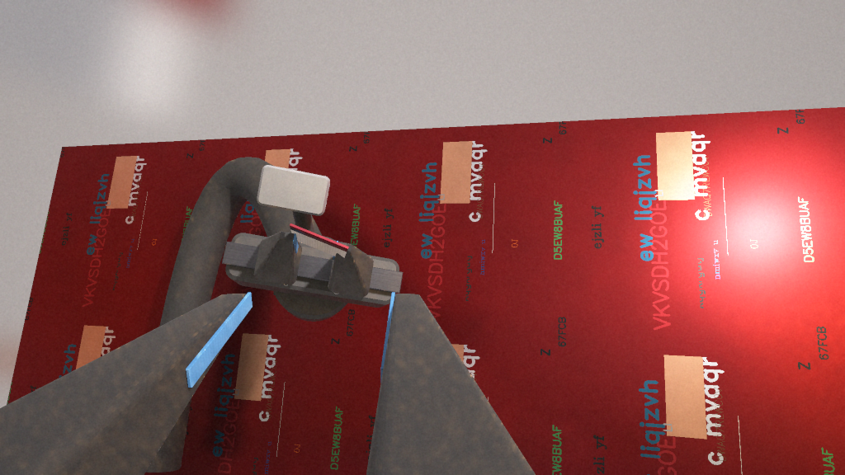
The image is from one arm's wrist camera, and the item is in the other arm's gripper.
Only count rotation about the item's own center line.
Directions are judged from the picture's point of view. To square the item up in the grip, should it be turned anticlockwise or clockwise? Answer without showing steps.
Anticlockwise
